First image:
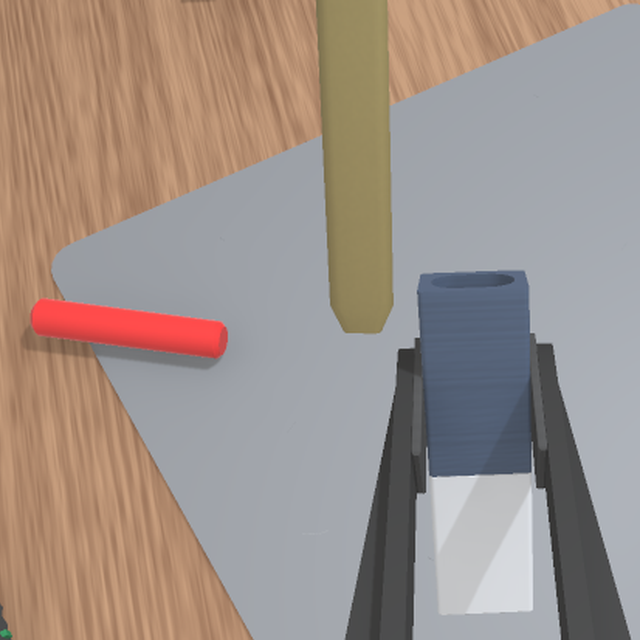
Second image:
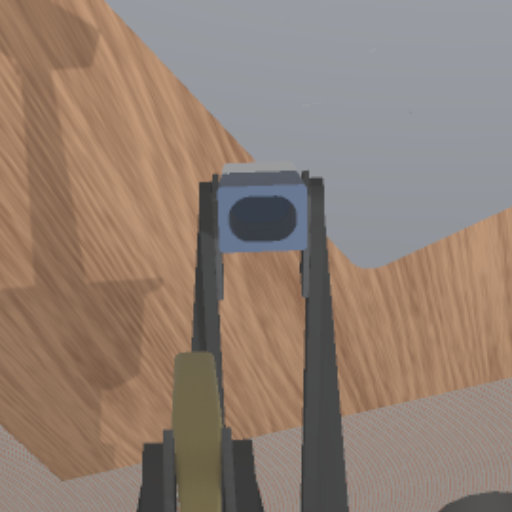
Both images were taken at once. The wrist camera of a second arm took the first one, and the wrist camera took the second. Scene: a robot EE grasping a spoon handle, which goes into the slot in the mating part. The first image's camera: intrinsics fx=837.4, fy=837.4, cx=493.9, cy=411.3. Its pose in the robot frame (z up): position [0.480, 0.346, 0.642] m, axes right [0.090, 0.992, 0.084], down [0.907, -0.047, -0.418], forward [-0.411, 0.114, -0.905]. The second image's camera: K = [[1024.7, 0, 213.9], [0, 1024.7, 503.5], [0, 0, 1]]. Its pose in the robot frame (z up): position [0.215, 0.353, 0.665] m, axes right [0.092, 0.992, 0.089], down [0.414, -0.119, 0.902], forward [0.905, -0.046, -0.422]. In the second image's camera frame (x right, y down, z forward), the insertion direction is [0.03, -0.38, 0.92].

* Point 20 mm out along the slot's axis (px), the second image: x=264, y=231
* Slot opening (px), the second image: x=262, y=219
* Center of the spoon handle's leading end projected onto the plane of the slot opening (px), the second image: x=194, y=355
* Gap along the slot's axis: 0.5 mm
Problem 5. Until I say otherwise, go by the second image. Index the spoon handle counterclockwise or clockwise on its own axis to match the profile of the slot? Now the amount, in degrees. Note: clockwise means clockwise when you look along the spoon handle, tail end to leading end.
0 degrees
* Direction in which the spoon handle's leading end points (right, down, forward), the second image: [-0.03, -0.35, 0.94]
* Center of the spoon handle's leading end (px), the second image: x=194, y=356
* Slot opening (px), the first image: x=472, y=280
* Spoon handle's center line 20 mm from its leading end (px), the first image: x=358, y=192
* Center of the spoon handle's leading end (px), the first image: x=362, y=331
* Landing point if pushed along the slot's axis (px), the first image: x=362, y=334
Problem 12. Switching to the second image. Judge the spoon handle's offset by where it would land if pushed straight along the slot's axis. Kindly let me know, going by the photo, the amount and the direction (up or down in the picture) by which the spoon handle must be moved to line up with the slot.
Up, 31.1 mm
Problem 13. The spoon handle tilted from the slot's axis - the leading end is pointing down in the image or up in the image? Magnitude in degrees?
2 degrees down
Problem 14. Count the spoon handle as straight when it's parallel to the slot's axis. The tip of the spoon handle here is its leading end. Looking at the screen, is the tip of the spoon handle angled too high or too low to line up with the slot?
Too low
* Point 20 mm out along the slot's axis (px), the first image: x=468, y=167
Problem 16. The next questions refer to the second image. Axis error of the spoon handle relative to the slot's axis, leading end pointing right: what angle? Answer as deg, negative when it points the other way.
-3
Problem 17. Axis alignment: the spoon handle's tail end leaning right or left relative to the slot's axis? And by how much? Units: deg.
3 degrees right
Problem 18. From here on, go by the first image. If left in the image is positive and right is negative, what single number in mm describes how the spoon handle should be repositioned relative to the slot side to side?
-18.4 mm
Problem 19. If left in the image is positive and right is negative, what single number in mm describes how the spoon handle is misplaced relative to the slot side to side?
+18.4 mm
